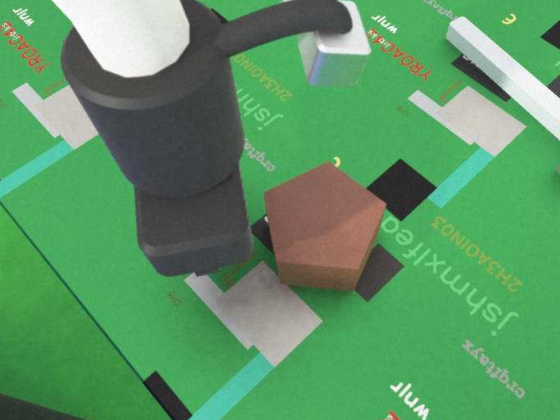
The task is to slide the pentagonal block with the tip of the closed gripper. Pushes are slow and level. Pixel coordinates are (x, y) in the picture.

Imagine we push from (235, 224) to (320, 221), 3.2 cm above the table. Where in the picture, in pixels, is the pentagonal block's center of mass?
(322, 229)

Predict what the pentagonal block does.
It slides along with almost no turn.
